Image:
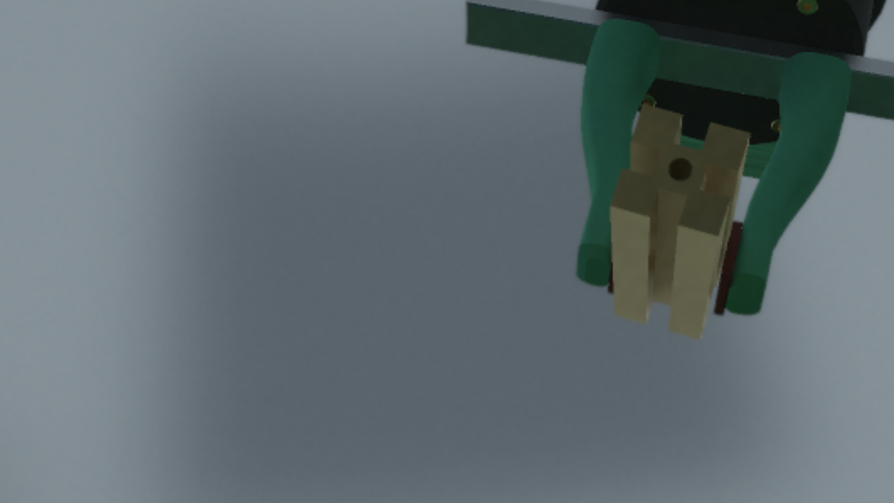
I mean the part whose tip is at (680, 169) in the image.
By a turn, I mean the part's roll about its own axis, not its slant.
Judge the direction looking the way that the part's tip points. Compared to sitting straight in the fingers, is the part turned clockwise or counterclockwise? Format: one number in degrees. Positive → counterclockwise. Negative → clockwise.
5
